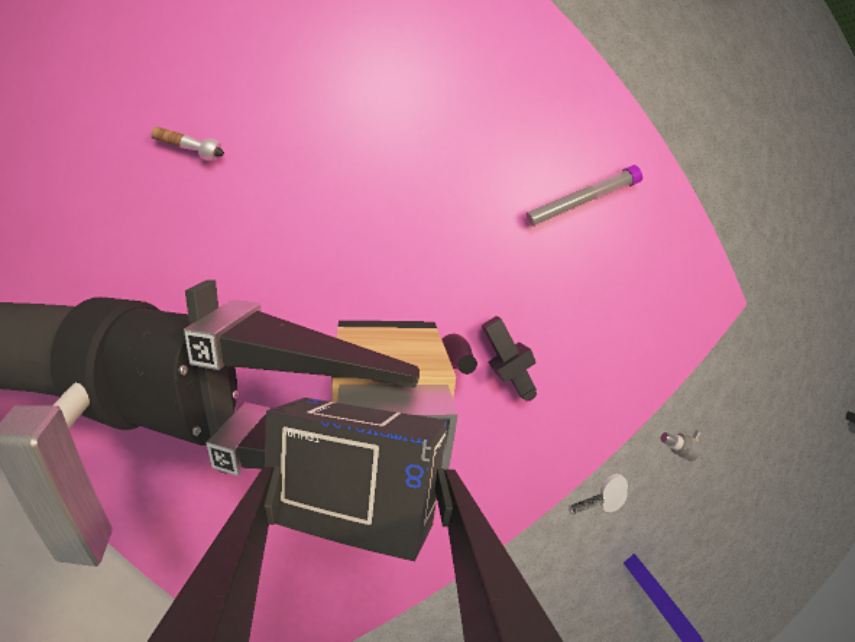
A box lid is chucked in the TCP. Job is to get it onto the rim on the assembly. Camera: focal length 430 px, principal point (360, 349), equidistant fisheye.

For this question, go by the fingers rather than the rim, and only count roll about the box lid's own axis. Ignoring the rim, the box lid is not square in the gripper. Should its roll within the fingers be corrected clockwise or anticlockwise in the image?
Anticlockwise
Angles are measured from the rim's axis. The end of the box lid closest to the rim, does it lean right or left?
It leans right.
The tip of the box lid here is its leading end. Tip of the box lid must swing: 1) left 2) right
1
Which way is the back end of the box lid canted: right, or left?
It's canted left.
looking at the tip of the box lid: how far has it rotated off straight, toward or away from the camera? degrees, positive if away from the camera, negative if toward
+23°
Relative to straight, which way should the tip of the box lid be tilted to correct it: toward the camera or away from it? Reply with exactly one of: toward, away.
toward
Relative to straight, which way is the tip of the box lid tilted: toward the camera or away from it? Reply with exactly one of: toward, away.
away
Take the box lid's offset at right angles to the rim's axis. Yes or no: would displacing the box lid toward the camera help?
No
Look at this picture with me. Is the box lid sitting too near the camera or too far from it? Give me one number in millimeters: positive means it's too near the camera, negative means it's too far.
+7.7 mm
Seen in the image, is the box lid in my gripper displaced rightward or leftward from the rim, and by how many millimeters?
Leftward, 10.3 mm
